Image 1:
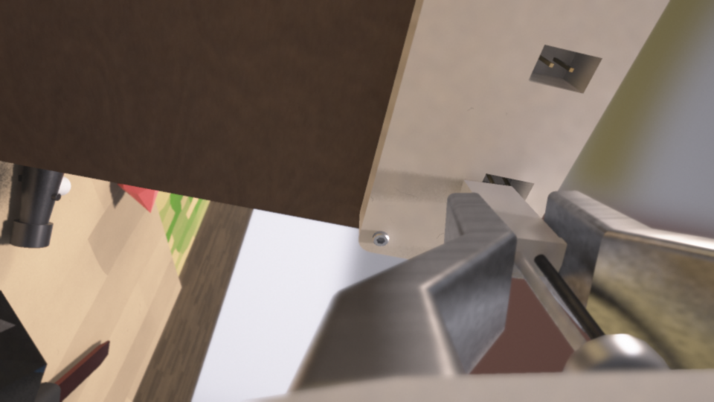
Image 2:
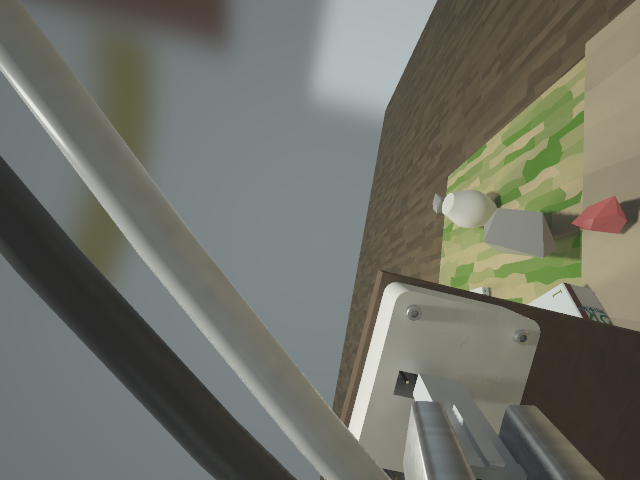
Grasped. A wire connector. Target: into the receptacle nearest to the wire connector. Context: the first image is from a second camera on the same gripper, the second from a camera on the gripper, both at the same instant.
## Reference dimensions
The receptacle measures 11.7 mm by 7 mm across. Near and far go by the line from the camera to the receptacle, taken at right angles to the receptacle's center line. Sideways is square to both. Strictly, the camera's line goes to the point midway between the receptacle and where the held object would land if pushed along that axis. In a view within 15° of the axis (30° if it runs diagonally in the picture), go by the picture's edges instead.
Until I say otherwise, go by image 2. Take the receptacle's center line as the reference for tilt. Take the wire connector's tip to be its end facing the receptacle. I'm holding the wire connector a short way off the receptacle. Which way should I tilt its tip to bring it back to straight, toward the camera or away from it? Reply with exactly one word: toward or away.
away

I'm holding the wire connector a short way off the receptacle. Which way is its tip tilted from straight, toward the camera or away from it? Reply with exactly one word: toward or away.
toward

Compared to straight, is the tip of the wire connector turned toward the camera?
Yes

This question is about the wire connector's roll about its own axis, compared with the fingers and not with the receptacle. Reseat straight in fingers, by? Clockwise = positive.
-9.2°

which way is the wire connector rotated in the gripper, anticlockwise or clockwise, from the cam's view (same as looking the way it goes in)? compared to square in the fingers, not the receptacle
clockwise

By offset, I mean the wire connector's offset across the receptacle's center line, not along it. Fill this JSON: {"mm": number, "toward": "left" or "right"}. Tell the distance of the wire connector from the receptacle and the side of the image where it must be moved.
{"mm": 4, "toward": "left"}

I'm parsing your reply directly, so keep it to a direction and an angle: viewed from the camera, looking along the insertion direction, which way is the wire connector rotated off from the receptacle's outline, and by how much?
counterclockwise 3.3°

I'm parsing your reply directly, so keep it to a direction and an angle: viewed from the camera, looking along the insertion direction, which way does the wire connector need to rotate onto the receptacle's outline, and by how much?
clockwise 3.3°

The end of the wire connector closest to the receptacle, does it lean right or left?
It leans right.

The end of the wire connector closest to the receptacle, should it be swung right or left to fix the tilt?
It should be swung left.
